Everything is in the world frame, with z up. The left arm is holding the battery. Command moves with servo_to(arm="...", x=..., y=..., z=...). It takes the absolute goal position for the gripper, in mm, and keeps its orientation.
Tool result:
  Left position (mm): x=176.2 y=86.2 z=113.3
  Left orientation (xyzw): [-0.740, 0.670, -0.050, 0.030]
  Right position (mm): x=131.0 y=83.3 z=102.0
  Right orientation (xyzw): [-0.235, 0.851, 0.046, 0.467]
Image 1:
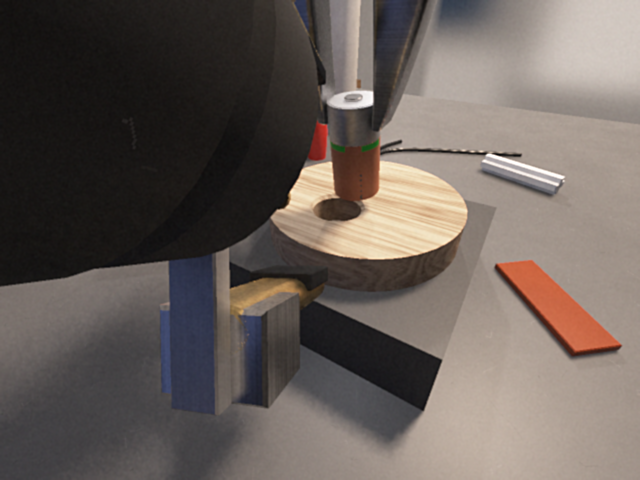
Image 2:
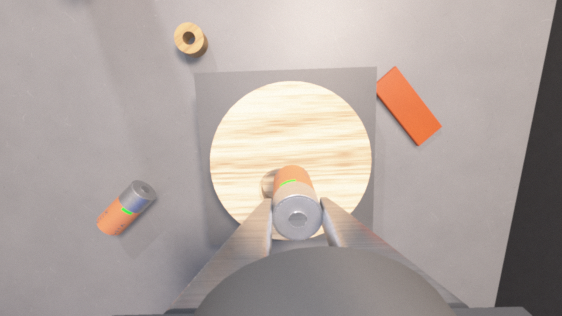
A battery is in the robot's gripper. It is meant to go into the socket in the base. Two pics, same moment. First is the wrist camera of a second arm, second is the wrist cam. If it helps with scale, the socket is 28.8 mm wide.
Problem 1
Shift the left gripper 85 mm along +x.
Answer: servo_to(arm="left", x=261.2, y=86.2, z=113.3)
